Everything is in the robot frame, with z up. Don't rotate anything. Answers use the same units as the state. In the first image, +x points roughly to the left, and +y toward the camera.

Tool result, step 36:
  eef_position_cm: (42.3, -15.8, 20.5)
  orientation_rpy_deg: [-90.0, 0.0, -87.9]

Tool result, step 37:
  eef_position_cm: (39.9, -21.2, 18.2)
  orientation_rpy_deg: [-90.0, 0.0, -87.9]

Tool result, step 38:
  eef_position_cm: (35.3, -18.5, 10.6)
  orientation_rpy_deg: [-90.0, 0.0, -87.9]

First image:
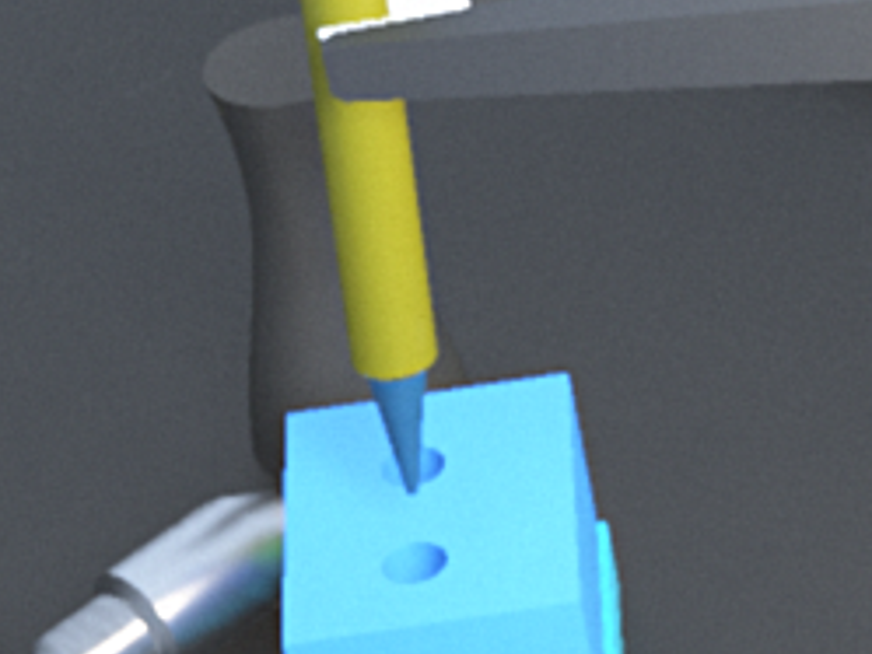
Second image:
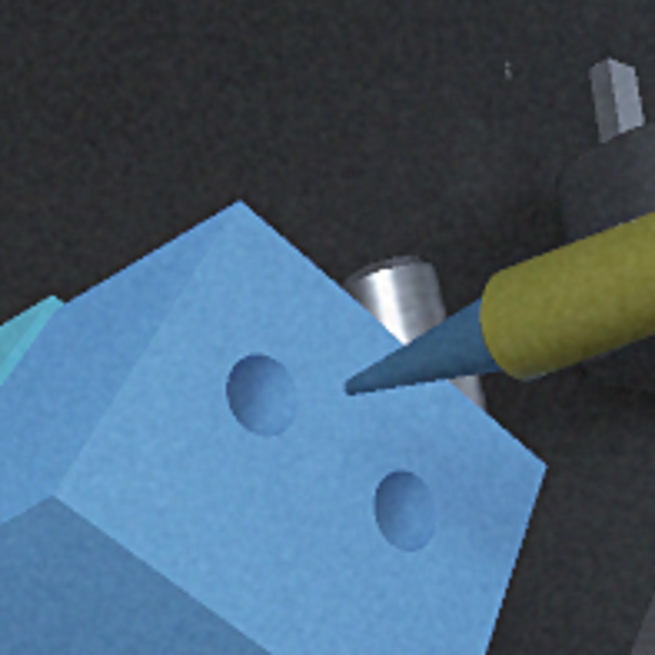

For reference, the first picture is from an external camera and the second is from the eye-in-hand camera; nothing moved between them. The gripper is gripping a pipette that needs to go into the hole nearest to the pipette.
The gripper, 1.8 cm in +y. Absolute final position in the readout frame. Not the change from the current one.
(35.3, -16.7, 10.6)
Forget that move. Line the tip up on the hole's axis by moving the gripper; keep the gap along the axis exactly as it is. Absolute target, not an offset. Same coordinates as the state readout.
(35.4, -18.2, 10.6)
